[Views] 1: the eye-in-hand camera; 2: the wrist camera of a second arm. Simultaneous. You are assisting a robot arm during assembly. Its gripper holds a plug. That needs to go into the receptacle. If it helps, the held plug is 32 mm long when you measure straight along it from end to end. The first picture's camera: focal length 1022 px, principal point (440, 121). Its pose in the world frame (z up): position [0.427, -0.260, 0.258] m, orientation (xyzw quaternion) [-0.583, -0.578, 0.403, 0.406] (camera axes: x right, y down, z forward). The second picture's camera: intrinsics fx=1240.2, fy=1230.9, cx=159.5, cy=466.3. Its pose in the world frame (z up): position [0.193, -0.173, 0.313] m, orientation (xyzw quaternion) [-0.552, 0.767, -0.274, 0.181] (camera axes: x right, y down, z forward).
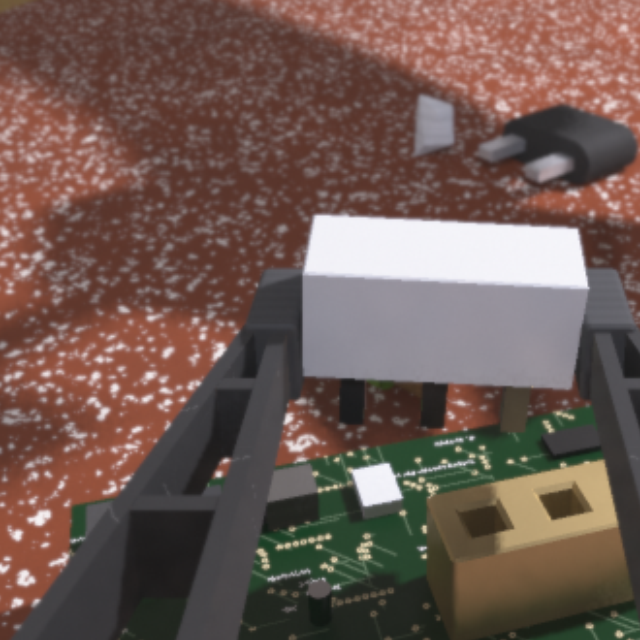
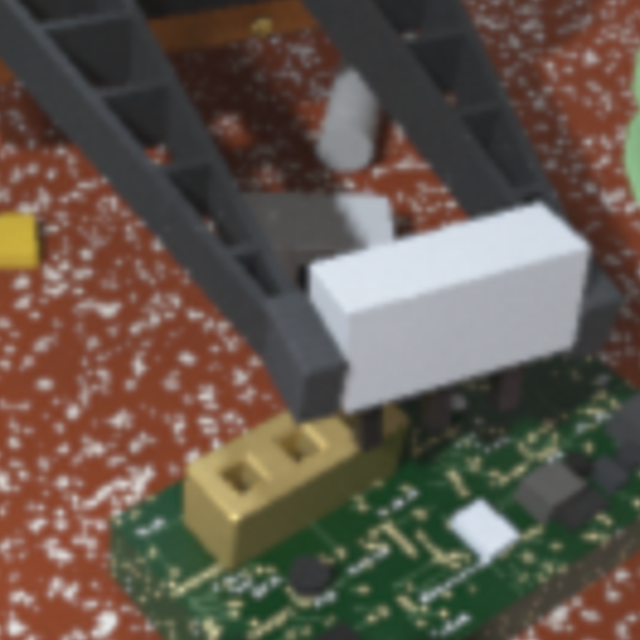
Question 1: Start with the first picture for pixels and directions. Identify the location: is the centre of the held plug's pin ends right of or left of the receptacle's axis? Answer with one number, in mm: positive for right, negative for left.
-19
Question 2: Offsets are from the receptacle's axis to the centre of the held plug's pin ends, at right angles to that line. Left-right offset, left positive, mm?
19 mm
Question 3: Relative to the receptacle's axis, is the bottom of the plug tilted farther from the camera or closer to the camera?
Farther
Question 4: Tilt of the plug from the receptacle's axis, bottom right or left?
Left
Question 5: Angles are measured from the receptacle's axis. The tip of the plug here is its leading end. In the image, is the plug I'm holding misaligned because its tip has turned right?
No
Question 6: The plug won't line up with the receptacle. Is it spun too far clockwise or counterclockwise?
It's spun 17° too far clockwise.
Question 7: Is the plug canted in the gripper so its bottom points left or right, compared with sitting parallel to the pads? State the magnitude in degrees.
4° left
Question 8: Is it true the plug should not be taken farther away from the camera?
Yes
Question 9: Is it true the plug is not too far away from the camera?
No
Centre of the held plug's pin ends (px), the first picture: (432, 419)
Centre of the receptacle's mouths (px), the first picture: (562, 500)
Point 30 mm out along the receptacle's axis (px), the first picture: (571, 319)
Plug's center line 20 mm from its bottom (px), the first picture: (440, 317)
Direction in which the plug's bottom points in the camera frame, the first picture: [-0.06, 0.86, 0.51]
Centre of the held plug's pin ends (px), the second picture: (435, 423)
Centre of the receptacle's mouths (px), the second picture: (300, 441)
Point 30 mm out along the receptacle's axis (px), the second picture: (323, 312)
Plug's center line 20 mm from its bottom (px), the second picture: (443, 322)
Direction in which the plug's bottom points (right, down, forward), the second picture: [0.09, 0.73, 0.68]
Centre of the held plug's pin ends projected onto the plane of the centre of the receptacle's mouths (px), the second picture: (425, 453)
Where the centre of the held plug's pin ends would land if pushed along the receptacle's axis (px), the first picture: (432, 461)
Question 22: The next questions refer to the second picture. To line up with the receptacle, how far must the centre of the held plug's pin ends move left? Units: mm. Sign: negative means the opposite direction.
20
